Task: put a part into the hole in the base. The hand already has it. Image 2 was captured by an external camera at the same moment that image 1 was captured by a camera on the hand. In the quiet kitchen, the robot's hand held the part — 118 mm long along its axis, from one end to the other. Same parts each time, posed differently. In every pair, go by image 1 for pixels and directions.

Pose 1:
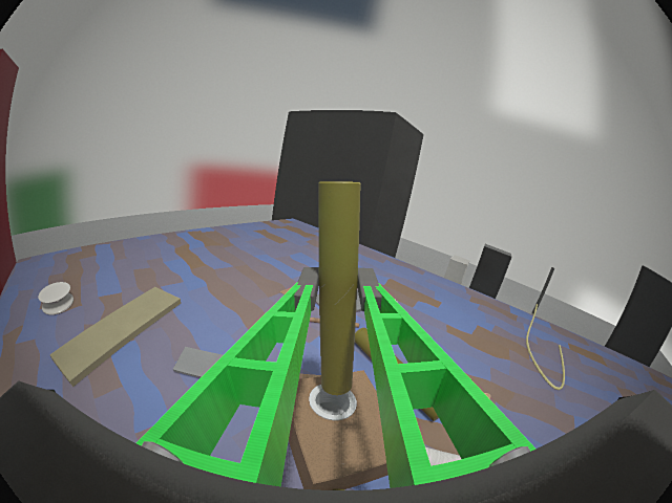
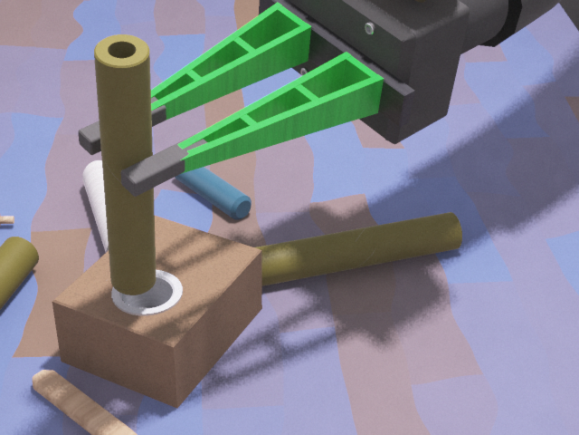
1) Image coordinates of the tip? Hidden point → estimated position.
[336, 384]

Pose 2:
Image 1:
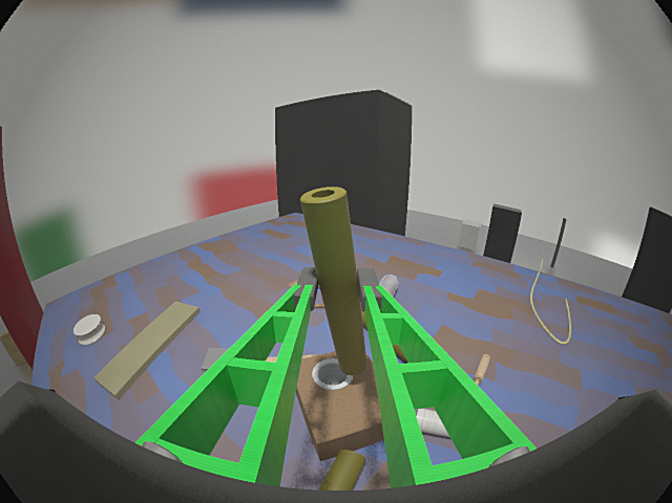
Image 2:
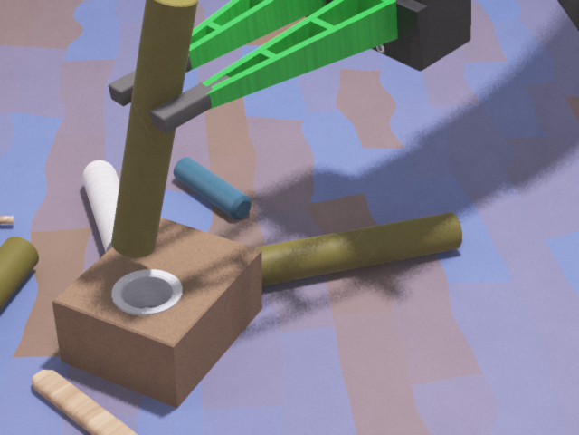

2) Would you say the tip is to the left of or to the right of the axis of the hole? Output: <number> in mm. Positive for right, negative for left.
14

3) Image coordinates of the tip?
[353, 363]
